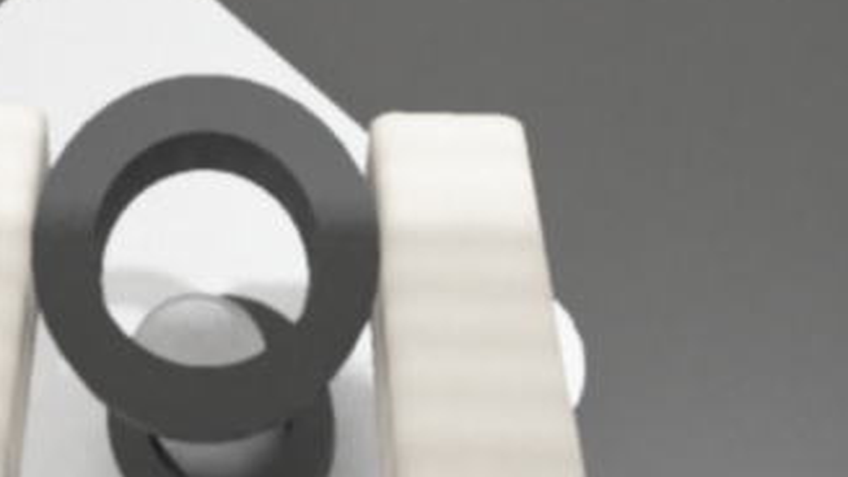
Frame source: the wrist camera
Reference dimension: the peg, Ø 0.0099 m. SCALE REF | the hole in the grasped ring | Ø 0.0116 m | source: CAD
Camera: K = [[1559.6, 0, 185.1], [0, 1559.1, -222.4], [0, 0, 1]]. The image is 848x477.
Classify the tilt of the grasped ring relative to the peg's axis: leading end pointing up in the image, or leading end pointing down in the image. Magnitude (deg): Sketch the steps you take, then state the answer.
Leading end at (204, 274)
10 mm back along its center line: (205, 245)
If it were straight, that would be at (185, 224)
The difference has a component of 21.3 px down in the image
At about 19.71 px/mm, that's 21.3 / 19.71 = 1.1 mm
Its rear end leans asin(1.1 / 10) = 6° that way, so its leading end points up in the image
=> Up, 6°
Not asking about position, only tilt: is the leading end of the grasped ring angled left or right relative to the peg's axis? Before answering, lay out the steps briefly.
Leading end at (204, 274)
10 mm back along its center line: (205, 245)
If it were straight, that would be at (185, 224)
The difference has a component of 20.0 px right
At about 19.55 px/mm, that's 20.0 / 19.55 = 1.0 mm
Its rear end leans asin(1.0 / 10) = 6° that way, so its leading end points left
=> Left
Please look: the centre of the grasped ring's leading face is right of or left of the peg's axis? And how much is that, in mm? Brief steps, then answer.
Leading end at (204, 274), peg at (194, 363)
Gap along the axis ≈ 22.2 mm
Pushed straight on, it lands at (237, 357)
Its miss has a component of 42.6 px right
Scale that way ≈ 14.54 px/mm
Offset = 42.6 / 14.54 = 2.9 mm
=> Right, 2.9 mm
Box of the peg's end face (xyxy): [133, 300, 256, 428]
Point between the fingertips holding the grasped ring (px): (207, 154)
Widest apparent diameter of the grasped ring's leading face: 326 px
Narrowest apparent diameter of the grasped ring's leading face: 312 px
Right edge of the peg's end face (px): (256, 361)
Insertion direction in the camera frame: [0.11, 0.53, 0.84]
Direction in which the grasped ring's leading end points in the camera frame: [0.01, 0.43, 0.90]
